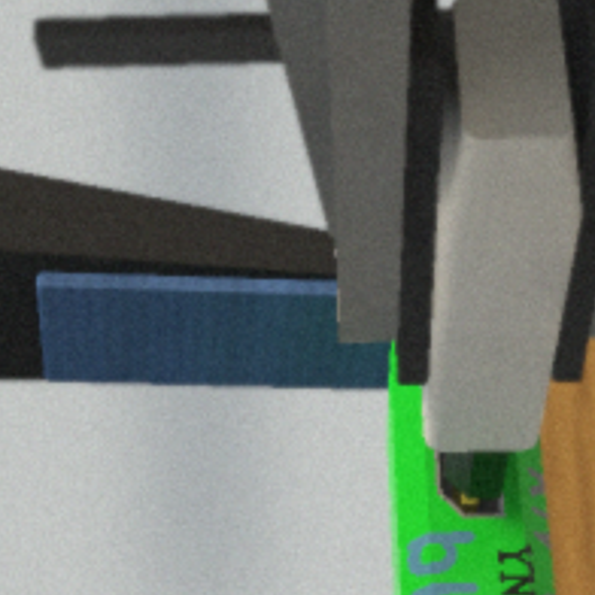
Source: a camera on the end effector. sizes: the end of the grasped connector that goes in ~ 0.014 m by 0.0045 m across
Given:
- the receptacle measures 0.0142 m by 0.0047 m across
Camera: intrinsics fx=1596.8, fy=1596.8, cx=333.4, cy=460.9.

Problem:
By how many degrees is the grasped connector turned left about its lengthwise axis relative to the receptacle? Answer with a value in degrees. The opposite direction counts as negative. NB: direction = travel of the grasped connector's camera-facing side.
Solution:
0
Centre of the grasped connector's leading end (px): (467, 426)
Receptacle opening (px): (466, 440)
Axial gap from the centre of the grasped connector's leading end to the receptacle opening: 2.1 mm
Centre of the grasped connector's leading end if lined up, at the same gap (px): (467, 426)
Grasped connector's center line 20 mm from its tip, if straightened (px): (485, 278)
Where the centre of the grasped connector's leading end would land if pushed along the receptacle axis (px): (466, 440)
